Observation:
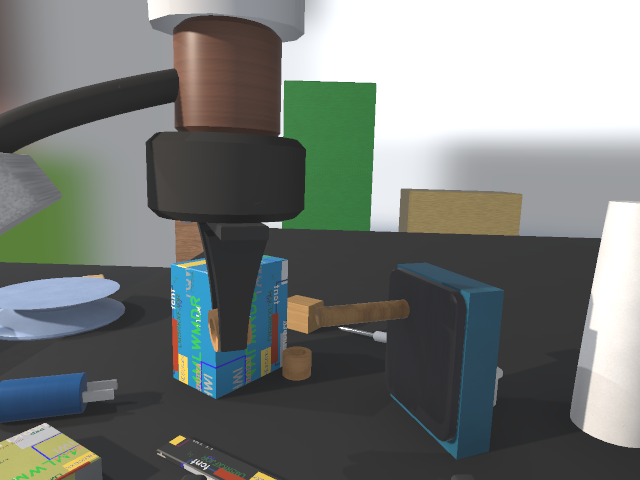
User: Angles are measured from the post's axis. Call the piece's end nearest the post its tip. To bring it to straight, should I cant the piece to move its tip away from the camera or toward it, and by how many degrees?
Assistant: Tip toward the camera, 4°

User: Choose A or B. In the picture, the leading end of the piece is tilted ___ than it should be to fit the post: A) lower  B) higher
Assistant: B

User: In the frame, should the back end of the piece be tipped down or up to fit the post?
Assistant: up
